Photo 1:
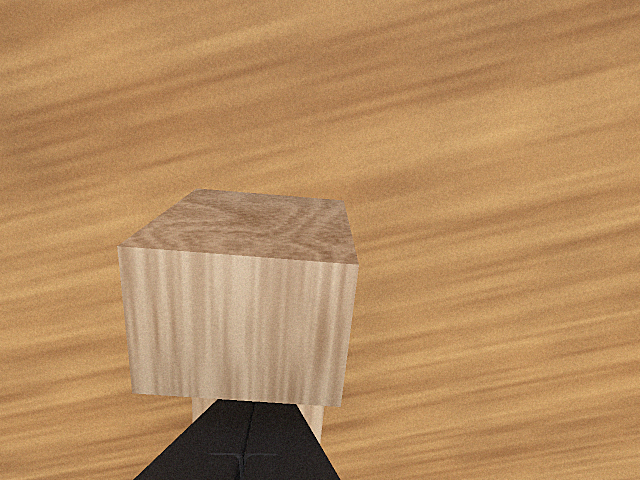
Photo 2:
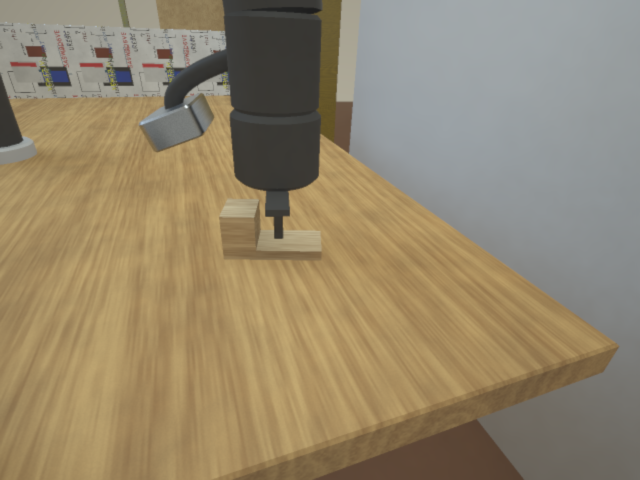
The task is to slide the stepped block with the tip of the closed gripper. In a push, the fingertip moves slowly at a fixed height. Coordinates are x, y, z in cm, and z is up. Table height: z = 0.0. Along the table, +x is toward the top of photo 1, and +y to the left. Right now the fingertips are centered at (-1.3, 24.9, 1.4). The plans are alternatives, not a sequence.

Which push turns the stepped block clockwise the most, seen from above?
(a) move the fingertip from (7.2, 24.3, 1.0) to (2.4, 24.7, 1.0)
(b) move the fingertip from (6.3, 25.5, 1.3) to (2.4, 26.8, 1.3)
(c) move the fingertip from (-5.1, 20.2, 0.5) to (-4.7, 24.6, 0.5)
(c)

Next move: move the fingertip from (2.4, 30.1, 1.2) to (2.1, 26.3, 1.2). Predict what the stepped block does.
It slides, and turns clockwise by about 20° (seen from above).

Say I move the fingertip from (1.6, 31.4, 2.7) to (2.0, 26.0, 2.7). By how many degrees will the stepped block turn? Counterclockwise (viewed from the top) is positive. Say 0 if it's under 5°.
-19
